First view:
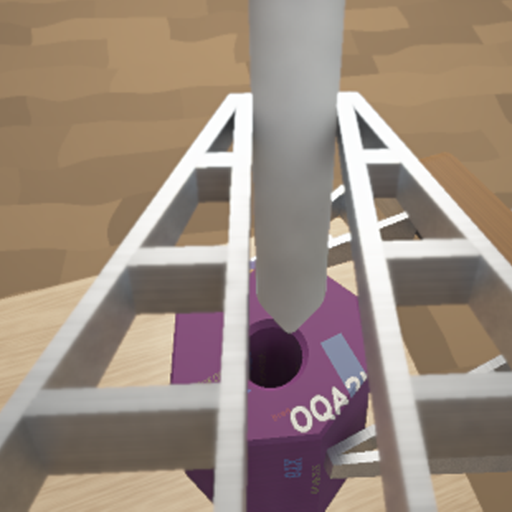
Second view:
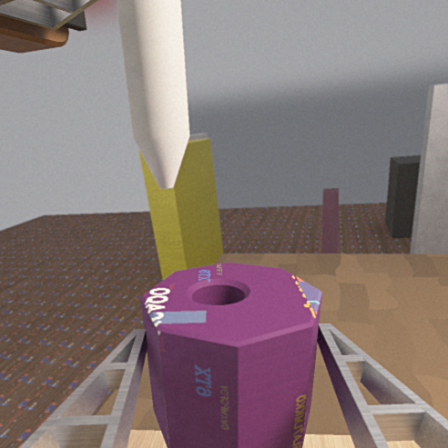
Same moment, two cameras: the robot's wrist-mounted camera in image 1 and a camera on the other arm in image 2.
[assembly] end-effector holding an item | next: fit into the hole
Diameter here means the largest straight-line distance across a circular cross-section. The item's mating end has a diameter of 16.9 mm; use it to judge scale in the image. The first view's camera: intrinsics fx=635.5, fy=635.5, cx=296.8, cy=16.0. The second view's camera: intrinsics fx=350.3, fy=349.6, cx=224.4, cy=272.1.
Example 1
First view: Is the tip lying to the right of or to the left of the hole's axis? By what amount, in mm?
5.4 mm right

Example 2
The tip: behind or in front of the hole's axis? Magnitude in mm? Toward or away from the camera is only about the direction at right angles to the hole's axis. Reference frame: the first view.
15.0 mm in front

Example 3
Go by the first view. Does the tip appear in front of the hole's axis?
Yes

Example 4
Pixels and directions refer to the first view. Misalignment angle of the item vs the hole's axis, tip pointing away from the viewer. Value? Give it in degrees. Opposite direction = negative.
0.8

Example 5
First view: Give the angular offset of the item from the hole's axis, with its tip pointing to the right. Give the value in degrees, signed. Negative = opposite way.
-0.9

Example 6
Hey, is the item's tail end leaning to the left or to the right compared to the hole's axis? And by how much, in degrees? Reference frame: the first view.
0.9° right

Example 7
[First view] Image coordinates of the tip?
(290, 324)

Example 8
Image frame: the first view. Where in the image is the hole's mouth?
(271, 353)

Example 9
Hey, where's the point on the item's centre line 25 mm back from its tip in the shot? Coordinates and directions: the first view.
(291, 261)

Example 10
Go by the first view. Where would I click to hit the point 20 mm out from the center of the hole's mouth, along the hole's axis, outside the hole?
(269, 312)

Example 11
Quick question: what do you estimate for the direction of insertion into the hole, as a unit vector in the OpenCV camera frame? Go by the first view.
[0.00, 0.86, 0.51]

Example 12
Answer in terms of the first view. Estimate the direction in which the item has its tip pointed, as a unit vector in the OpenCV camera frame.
[-0.02, 0.85, 0.52]

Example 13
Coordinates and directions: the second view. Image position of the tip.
(166, 187)

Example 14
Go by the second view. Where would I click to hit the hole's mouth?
(218, 290)

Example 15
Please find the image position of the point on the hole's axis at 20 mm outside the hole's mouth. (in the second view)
(217, 237)

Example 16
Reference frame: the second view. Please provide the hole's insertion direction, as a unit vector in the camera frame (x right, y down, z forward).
[0.01, 0.93, 0.37]

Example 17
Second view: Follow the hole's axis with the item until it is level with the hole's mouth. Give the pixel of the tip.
(174, 290)

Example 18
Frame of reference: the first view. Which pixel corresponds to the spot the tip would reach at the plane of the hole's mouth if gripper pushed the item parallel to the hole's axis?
(290, 403)
